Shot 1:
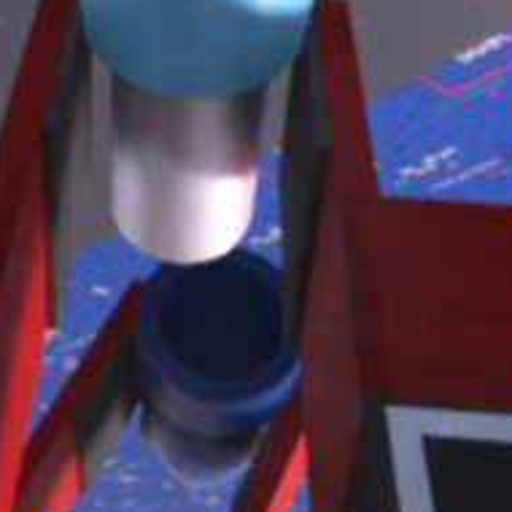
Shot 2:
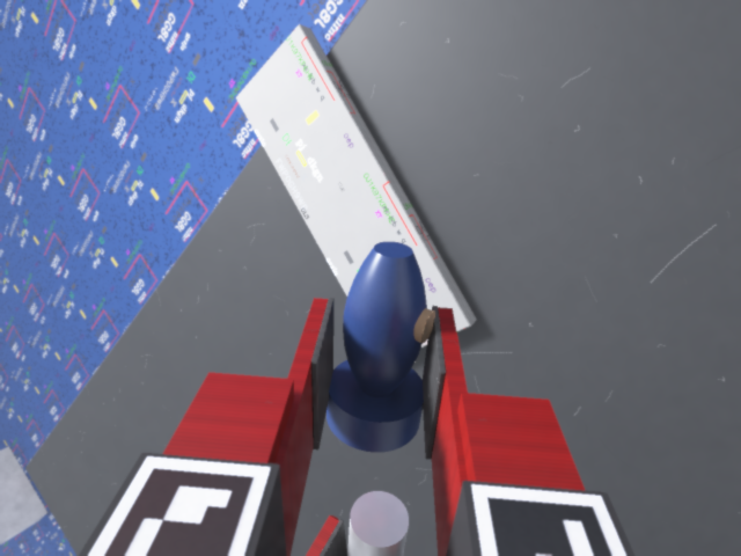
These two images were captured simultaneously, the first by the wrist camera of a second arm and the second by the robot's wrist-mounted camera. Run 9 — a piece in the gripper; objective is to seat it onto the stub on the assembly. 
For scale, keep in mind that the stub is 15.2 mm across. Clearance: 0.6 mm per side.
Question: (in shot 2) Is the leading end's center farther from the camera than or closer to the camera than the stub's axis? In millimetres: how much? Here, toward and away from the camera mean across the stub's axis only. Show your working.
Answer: Shot 2: leading end at [373, 415], stub at [379, 517]
Shot 1: leading end at [221, 318], stub at [181, 200]
Let g be the gap along the axis, d the offset away from shot 2's camera, and s the offset to the right in shot 2
s ≈ -4.2 mm
In shot 2 it looks 21.1 mm out along the axis: 0.55 g + 0.83 d + 0.02 s = 21.1
In shot 1 it looks 14.3 mm out along the axis: 0.59 g - 0.75 d - 0.31 s = 14.3
Solving: g = 29.6 mm, d = 5.9 mm
So: farther, 5.9 mm

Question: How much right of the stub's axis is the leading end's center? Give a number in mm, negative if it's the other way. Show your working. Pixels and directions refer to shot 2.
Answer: Leading end at [373, 415], stub at [379, 517]
Gap along the axis ≈ 29.6 mm
Pushed straight on, it lands at [365, 495]
Its miss has a component of 16.1 px left
Scale that way ≈ 3.79 px/mm
Offset = 16.1 / 3.79 = 4.2 mm
So: -4.2

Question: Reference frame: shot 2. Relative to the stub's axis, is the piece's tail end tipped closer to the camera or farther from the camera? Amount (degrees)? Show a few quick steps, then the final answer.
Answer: If it were straight, the piece would be seen about 44° from end-on
It's seen about 45° from end-on
Its tail end leans 45 - 44 = 1° farther from the camera, so its leading end points closer to the camera
So: farther, 1°
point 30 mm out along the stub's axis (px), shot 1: [172, 343]
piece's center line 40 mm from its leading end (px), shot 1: [201, 449]
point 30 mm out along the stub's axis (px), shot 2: [389, 435]
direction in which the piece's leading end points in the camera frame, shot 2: [-0.09, 0.88, 0.47]
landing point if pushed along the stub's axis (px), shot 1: [238, 176]

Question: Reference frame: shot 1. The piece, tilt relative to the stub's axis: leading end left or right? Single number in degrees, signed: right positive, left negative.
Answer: 1

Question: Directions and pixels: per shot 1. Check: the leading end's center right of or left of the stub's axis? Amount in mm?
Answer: right, 6.0 mm

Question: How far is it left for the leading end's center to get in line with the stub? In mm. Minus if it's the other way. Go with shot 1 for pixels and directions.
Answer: 6.0
